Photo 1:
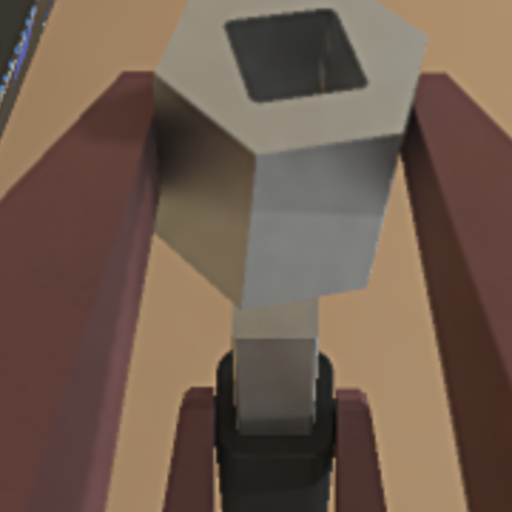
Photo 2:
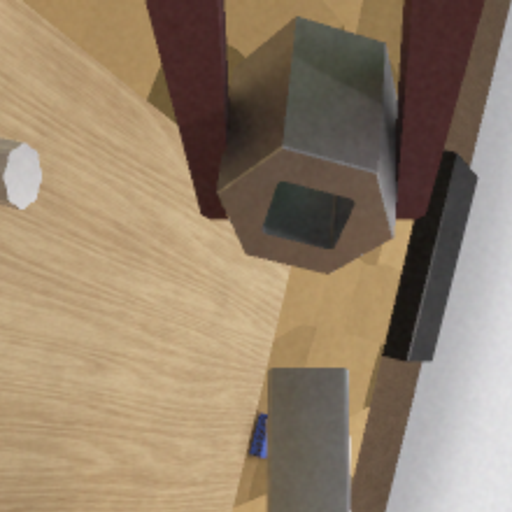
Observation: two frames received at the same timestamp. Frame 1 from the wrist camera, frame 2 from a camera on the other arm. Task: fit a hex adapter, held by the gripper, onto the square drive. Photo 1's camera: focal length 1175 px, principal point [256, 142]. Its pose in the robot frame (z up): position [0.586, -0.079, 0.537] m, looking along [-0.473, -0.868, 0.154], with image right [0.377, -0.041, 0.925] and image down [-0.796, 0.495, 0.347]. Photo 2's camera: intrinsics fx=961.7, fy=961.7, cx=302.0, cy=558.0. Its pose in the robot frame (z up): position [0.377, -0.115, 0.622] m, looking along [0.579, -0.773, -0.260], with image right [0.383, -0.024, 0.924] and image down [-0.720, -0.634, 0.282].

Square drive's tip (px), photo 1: [275, 300]
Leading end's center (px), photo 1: [274, 214]
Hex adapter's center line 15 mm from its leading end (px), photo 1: [284, 133]
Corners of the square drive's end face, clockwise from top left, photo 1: [233, 263], [317, 263], [319, 339], [231, 338]
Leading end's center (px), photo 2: [307, 216]
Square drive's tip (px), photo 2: [307, 386]
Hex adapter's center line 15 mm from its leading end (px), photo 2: [313, 147]
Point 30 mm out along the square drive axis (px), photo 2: [307, 228]
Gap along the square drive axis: 29 mm
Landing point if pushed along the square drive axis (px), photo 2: [307, 373]
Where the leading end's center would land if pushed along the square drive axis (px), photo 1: [274, 328]
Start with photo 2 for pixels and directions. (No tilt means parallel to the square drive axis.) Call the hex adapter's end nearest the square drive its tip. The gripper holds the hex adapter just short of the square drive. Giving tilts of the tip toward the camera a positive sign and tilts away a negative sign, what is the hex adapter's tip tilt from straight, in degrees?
+4°
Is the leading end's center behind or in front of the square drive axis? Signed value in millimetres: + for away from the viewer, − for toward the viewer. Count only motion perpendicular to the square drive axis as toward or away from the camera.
-5
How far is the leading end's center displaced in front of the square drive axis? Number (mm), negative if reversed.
5
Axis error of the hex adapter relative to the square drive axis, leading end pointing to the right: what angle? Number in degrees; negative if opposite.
-4
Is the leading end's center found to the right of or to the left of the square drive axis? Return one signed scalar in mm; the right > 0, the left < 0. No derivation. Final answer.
0
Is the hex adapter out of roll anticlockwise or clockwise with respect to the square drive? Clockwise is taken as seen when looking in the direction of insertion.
Anticlockwise
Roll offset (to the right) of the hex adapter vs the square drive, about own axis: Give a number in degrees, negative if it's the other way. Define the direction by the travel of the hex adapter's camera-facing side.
15
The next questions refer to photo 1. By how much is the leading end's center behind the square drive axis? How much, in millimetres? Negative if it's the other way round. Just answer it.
-5
